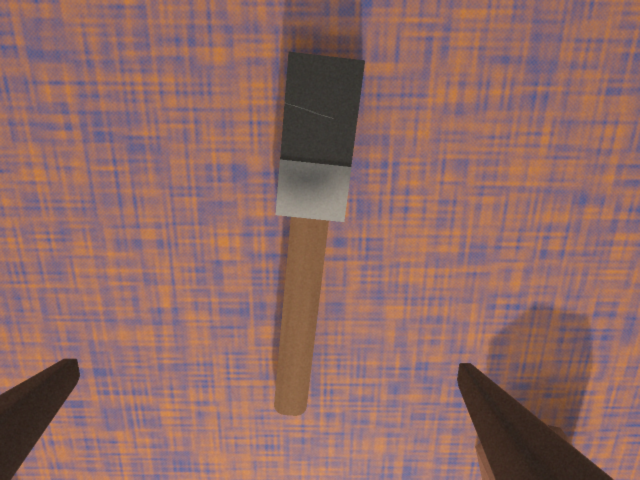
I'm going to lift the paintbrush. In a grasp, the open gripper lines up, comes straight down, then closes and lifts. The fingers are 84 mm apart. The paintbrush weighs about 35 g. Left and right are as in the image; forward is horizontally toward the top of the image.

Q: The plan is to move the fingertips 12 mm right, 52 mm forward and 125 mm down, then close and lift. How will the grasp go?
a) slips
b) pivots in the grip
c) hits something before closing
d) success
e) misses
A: d
